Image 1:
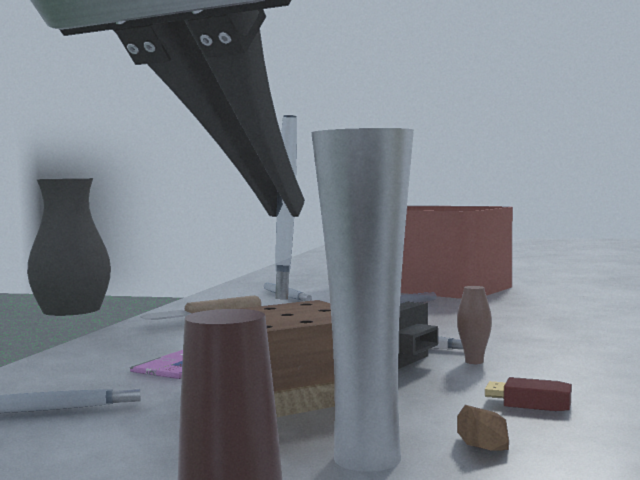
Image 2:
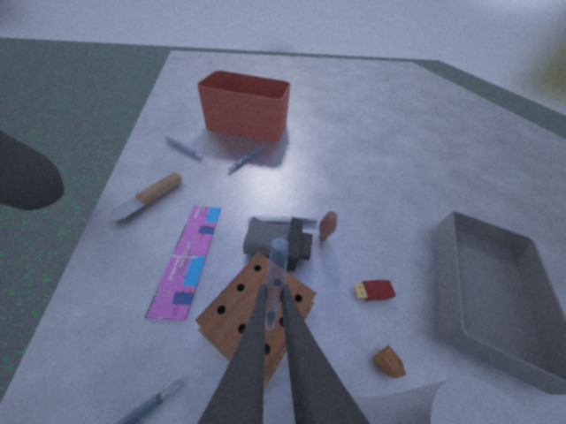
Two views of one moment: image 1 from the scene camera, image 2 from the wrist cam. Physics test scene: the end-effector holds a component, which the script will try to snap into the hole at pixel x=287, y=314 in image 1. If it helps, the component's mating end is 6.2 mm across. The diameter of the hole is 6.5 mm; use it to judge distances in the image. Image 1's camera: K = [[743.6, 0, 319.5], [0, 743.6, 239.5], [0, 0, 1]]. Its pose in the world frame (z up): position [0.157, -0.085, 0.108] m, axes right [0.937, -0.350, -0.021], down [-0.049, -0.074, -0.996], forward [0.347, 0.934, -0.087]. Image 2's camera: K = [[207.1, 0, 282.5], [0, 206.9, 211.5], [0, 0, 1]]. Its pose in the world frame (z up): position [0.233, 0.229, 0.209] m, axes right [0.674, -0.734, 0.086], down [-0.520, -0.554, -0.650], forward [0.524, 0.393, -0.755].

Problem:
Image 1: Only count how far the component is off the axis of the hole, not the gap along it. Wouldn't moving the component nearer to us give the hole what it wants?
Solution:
No

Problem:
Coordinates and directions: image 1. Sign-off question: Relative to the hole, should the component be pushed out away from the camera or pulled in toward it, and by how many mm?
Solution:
Out away from the camera, 18.5 mm

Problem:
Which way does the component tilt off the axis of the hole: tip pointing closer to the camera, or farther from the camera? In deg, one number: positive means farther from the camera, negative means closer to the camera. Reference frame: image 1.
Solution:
-6

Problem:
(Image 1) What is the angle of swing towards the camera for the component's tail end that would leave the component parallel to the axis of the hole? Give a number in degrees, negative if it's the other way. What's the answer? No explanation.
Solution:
+6

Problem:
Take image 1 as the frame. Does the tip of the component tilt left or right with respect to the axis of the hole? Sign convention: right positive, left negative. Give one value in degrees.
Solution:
-4

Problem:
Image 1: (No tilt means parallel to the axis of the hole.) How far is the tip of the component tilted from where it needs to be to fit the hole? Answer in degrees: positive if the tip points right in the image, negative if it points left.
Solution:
-4°
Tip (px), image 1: [281, 298]
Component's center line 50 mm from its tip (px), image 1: [286, 193]
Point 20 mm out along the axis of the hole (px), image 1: [286, 275]
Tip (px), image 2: [269, 325]
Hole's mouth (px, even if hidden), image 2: [261, 303]
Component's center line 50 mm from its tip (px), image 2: [274, 289]
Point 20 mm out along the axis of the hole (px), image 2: [261, 294]
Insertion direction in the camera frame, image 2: [-0.09, 0.65, 0.76]
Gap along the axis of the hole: 11.2 mm
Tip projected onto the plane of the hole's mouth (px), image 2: [269, 329]
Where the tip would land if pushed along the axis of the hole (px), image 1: [282, 322]
